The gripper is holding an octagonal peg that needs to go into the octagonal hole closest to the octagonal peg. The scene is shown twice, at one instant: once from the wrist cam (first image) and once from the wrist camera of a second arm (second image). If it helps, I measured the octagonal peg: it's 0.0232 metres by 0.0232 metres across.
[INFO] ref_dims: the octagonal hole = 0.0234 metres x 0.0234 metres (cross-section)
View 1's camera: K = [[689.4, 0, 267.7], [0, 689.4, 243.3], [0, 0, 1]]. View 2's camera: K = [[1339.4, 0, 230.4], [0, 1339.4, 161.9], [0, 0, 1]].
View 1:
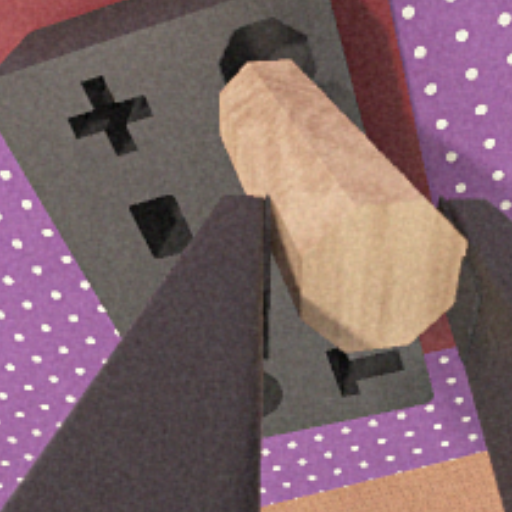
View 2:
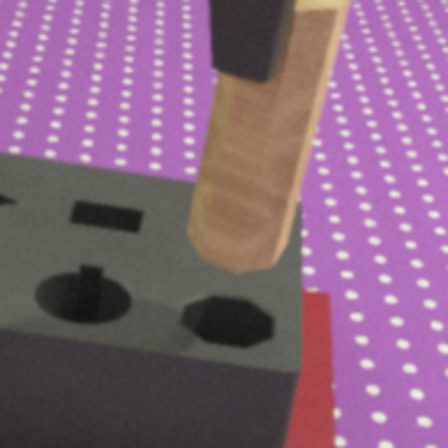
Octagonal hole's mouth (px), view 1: (268, 68)
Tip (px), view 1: (269, 111)
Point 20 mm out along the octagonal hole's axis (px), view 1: (267, 99)
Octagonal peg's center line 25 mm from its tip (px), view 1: (295, 149)
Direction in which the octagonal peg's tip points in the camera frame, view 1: [-0.20, -0.47, 0.86]
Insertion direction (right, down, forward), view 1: [0.01, -0.57, 0.82]
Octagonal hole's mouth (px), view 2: (228, 319)
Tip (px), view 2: (236, 238)
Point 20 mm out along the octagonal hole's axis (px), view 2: (240, 252)
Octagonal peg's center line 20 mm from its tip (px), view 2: (250, 176)
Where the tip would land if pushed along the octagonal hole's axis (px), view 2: (222, 318)
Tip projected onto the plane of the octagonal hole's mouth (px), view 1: (269, 73)
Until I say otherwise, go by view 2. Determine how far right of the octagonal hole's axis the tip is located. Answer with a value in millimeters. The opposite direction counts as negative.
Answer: -1.5
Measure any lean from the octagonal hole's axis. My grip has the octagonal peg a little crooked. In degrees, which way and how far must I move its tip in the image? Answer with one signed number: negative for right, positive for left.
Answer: -2°
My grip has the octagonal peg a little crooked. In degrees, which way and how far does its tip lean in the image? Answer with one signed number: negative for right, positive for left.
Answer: 2°
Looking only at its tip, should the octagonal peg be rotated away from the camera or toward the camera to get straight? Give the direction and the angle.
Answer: Toward the camera, 13°
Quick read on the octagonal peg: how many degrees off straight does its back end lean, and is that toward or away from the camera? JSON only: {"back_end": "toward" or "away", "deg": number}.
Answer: {"back_end": "toward", "deg": 13}
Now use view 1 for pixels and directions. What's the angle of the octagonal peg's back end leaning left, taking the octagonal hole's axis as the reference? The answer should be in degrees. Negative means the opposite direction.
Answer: -12
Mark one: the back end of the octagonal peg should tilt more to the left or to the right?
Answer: left
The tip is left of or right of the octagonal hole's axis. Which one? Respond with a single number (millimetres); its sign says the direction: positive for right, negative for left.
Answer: +0.4
